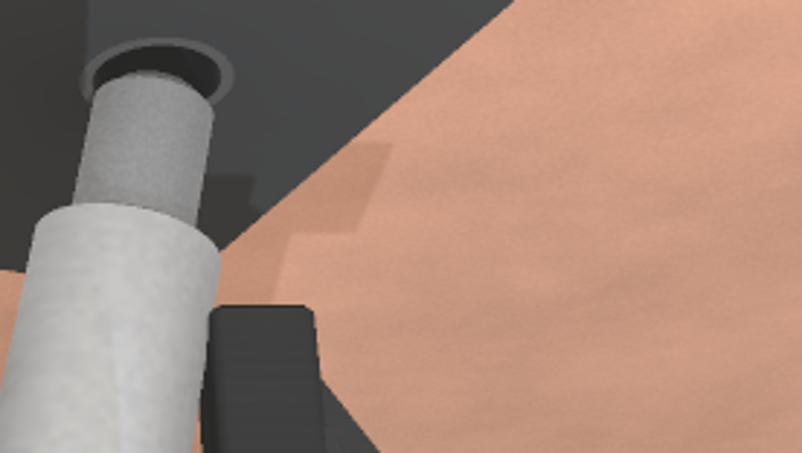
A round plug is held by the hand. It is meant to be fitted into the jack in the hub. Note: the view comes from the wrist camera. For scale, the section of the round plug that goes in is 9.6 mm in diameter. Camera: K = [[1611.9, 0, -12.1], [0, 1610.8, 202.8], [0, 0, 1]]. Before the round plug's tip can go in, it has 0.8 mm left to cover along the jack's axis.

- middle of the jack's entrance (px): (156, 80)
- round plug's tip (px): (156, 94)
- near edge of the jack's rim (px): (154, 44)
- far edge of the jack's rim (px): (158, 113)
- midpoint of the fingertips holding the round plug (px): (89, 331)
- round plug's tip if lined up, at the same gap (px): (157, 89)
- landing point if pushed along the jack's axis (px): (155, 85)
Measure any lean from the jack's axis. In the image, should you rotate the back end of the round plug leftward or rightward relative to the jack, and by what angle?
Rightward, 12°
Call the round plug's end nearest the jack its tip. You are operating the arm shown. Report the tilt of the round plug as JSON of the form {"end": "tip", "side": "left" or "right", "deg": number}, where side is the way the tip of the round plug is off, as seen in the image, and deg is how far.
{"end": "tip", "side": "right", "deg": 12}
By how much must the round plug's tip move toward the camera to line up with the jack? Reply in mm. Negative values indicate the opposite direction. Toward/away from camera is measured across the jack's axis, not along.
0.7
